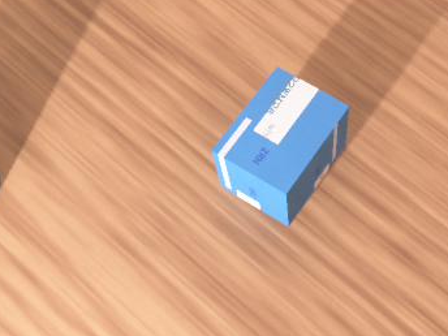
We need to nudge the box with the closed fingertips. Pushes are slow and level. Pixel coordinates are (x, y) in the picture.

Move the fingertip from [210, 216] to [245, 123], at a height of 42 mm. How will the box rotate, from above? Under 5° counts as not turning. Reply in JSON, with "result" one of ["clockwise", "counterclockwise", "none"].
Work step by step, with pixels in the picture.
In the picture, it goes mostly up.
The center of mass is at [282, 147]. Projected to the push's height, it's at [281, 132].
The push's line passes left of the center of mass.
Pushing up, left of the center of mass, turns it clockwise.
Answer: {"result": "clockwise"}
